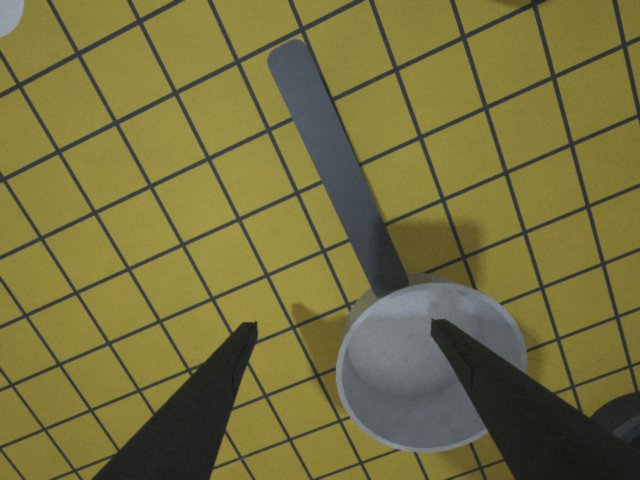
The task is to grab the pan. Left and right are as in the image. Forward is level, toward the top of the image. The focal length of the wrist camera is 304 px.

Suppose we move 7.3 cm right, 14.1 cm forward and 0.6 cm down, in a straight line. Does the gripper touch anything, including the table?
No.

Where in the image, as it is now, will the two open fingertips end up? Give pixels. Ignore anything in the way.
(421, 10) and (626, 5)

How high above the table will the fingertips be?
6.2 cm
